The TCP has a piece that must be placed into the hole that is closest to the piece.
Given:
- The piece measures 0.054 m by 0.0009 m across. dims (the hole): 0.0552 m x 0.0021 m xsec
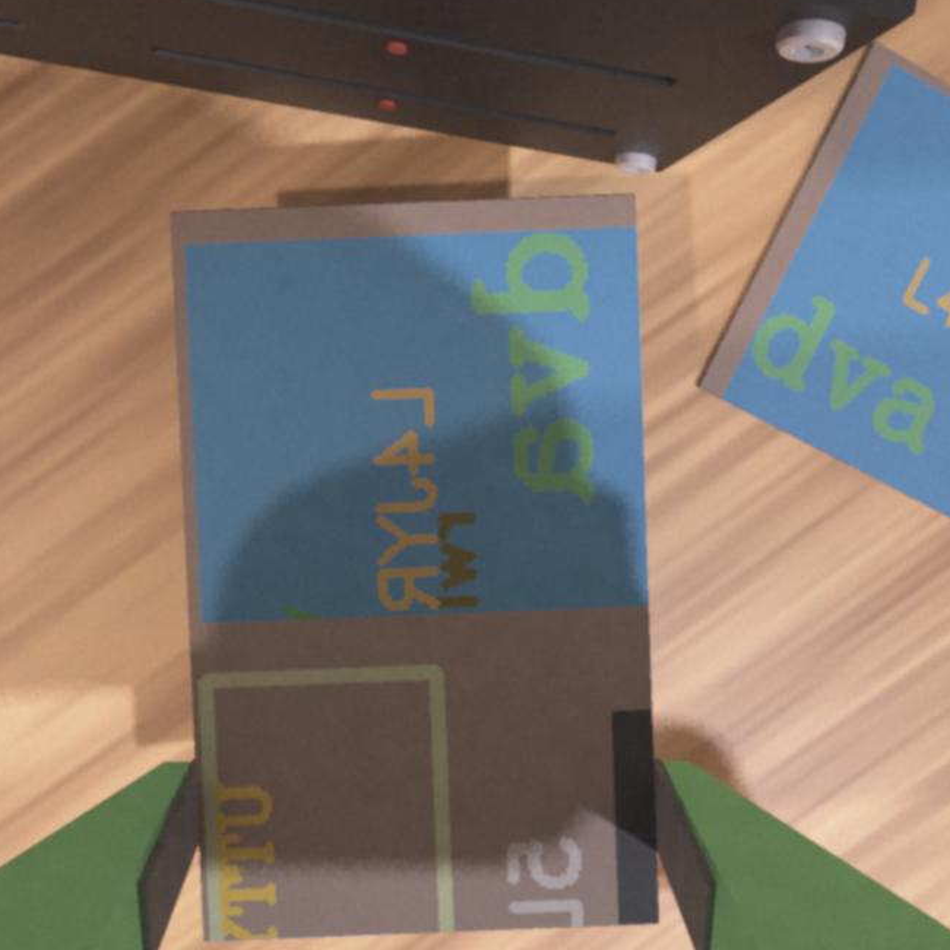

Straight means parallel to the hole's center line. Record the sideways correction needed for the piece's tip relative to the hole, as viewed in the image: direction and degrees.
Right, 10°
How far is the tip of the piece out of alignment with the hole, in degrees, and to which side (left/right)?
10 degrees, left
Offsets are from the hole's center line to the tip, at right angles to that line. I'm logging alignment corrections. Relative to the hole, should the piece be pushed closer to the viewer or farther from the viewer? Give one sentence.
It should be pushed farther from the viewer.
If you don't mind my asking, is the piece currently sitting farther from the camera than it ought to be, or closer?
closer
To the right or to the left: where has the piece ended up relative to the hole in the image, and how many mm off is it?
To the right, 3.3 mm
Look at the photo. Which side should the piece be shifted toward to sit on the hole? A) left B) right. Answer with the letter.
A
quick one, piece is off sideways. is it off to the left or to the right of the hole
to the right
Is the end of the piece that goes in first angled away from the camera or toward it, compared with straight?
away
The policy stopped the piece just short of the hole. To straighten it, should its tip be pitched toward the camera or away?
Its tip should be pitched toward the camera.
